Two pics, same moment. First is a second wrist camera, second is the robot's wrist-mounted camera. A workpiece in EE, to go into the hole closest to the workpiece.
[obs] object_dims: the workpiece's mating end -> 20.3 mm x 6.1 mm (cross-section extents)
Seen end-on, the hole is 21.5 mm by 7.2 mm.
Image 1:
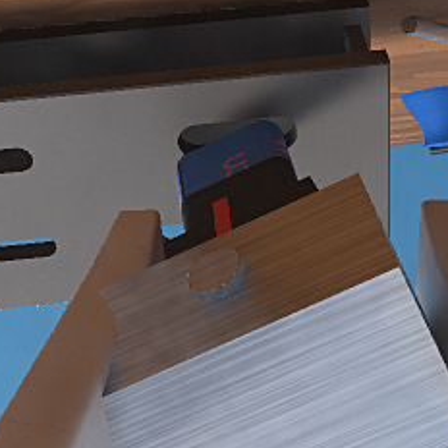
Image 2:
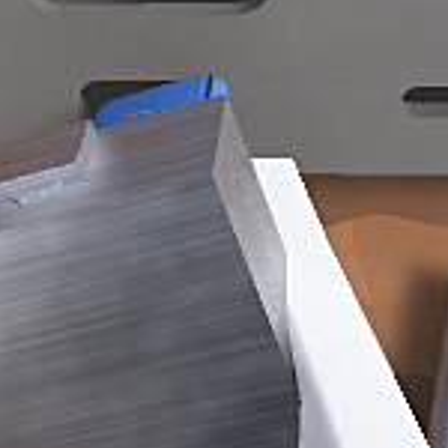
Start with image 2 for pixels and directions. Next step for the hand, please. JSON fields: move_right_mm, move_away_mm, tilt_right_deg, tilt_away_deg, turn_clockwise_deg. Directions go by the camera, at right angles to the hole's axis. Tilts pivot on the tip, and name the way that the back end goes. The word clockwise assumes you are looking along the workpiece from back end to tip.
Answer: {"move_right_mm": -1.9, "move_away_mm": 0.9, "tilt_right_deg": 5, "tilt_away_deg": 0, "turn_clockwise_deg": 19}
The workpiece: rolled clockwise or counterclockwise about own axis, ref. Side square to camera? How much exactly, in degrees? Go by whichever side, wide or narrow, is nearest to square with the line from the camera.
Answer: 33° counterclockwise
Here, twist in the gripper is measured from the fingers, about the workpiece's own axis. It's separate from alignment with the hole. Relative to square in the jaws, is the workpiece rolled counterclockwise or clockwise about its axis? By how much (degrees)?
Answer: 21° counterclockwise
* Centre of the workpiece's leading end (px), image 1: (227,149)
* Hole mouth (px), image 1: (237,137)
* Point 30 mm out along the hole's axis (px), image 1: (246,242)
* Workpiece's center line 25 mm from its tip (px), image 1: (248,235)
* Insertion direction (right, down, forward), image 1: [-0.08, -0.59, 0.80]
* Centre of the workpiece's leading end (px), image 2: (162,104)
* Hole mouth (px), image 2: (149,102)
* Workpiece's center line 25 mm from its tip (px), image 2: (140,188)
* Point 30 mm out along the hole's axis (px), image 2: (143,204)
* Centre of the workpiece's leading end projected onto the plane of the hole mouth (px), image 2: (162,97)
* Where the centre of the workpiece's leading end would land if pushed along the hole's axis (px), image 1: (227,142)
